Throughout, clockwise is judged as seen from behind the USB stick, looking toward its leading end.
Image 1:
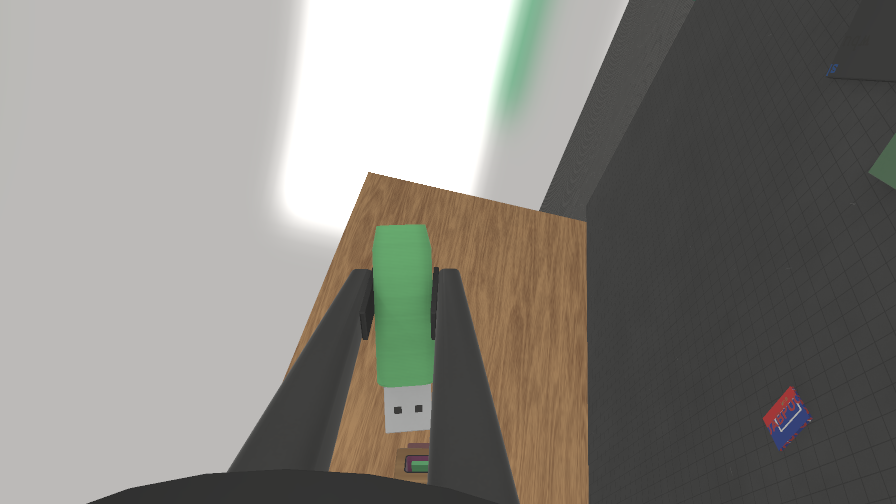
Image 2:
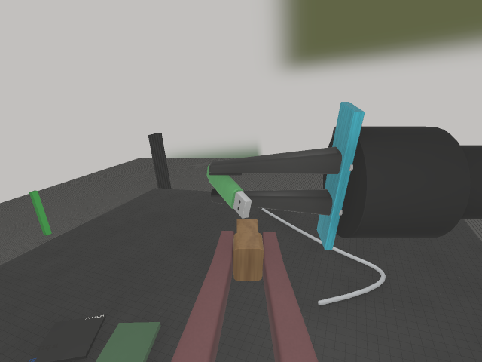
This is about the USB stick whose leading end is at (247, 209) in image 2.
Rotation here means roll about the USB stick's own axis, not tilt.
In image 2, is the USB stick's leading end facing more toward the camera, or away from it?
toward
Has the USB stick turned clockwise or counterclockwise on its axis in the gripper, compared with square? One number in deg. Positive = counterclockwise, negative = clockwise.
+9
